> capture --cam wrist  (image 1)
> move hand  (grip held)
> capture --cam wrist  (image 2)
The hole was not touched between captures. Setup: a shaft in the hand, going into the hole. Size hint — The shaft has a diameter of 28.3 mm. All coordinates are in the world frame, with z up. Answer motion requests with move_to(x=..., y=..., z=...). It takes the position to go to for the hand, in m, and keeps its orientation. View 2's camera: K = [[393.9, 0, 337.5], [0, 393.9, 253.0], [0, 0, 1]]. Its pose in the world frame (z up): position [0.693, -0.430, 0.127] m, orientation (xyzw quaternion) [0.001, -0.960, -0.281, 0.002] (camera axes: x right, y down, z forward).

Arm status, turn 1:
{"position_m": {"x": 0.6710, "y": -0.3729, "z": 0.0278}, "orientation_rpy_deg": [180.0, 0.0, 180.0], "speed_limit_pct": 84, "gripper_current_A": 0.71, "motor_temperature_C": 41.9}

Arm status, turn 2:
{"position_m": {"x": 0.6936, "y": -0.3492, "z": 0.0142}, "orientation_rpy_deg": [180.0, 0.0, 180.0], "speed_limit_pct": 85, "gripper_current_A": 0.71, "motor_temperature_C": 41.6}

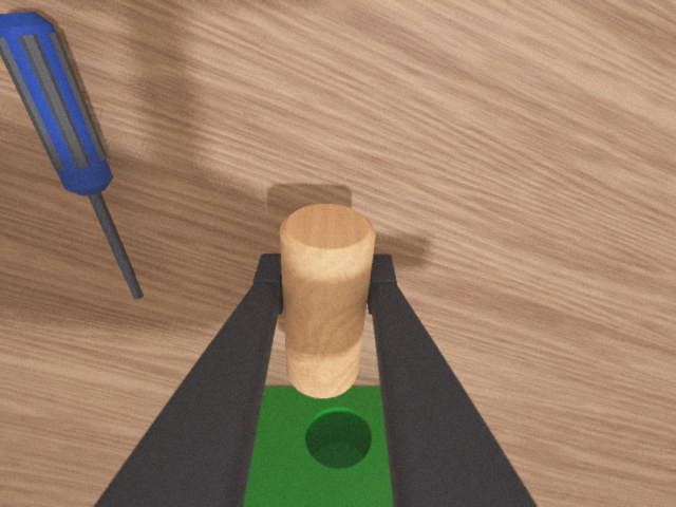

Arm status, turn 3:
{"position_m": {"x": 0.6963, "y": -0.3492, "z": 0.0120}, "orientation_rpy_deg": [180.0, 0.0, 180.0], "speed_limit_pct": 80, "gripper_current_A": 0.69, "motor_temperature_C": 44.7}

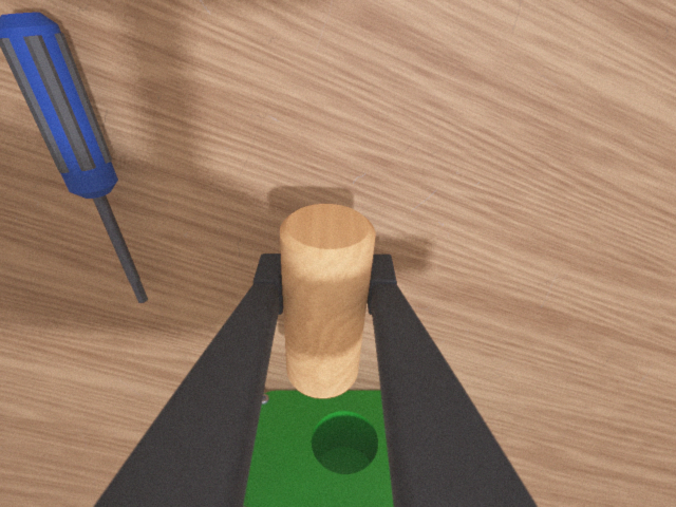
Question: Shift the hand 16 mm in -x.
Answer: move_to(x=0.6803, y=-0.3492, z=0.0120)

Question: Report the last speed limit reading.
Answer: 80%

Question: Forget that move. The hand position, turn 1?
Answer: {"x": 0.6710, "y": -0.3729, "z": 0.0278}
